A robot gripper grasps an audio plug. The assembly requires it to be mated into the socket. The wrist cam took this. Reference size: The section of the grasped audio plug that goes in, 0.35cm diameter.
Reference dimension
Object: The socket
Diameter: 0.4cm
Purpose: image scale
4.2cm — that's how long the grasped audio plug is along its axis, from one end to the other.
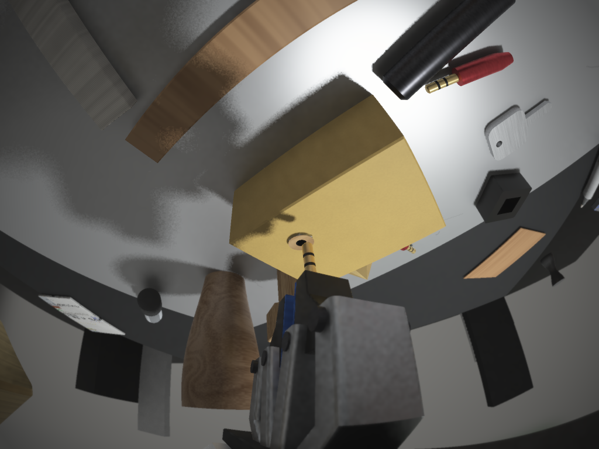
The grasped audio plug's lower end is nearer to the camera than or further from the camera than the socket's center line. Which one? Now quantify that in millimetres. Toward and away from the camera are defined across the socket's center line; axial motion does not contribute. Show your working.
Tip at [307, 244], socket at [301, 242]
Gap along the axis ≈ 8.1 mm
Pushed straight in, it lands at [304, 224]
Its miss has a component of 17.3 px nearer to the camera
Scale that way ≈ 1.69 px/mm
Offset = 17.3 / 1.69 = 10.2 mm
Answer: 10.2 mm nearer

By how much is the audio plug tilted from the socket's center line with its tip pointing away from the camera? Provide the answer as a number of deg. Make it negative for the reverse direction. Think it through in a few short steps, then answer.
Tip at [307, 244]
10 mm back along its center line: [310, 271]
If it were straight, that would be at [310, 271]
The difference has a component of 0.0 px further from the camera
At about 1.6 px/mm, that's 0.0 / 1.6 = 0.0 mm
Its rear end leans asin(0.0 / 10) = 0° that way
Answer: 0

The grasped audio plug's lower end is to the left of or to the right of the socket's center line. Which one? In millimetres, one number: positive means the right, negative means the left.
1.9
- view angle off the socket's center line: 55 degrees
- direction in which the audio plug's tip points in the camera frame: [-0.09, -0.77, 0.63]
